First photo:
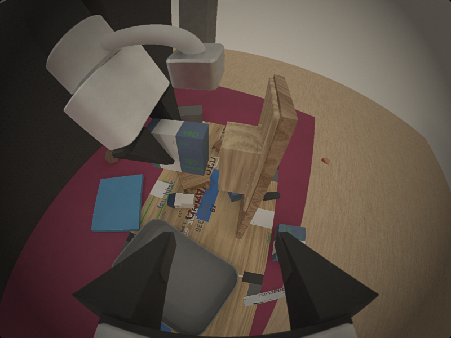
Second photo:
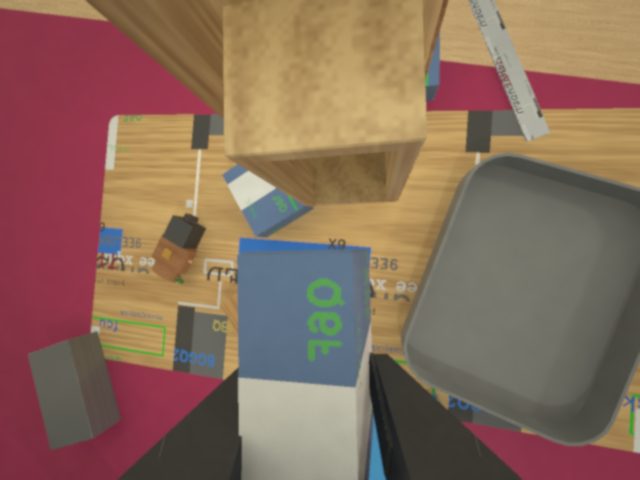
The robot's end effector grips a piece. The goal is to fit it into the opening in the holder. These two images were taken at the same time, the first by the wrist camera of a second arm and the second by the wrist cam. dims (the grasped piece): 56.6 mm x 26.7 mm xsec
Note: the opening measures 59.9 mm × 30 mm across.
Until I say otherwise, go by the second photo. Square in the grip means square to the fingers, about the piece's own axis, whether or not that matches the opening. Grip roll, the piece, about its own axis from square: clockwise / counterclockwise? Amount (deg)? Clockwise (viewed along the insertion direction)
13.1 deg counterclockwise
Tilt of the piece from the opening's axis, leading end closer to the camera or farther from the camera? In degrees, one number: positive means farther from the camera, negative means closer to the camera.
0.0
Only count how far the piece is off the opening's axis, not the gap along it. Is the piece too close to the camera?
No.
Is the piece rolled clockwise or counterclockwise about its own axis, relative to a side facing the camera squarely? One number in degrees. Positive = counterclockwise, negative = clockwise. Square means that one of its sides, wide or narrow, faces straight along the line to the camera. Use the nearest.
13.0
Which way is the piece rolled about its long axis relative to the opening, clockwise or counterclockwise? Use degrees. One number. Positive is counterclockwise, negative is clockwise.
2.2
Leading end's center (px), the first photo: (206, 151)
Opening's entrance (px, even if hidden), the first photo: (222, 157)
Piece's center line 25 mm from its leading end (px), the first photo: (185, 148)
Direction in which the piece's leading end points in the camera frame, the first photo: [0.99, 0.17, -0.05]
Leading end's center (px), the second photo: (320, 250)
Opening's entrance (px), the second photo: (340, 187)
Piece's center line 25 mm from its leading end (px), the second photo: (322, 330)
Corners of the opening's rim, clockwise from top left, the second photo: (255, 162), (397, 150), (386, 200), (313, 204)
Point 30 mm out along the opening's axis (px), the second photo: (342, 284)
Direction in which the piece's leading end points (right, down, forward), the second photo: [-0.02, -1.00, 0.04]
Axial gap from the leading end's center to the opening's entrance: 19.4 mm
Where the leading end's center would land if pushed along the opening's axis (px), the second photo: (319, 189)
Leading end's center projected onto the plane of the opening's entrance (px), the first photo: (223, 153)
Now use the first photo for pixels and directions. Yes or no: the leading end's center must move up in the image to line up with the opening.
No
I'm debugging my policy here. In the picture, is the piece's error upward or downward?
Upward
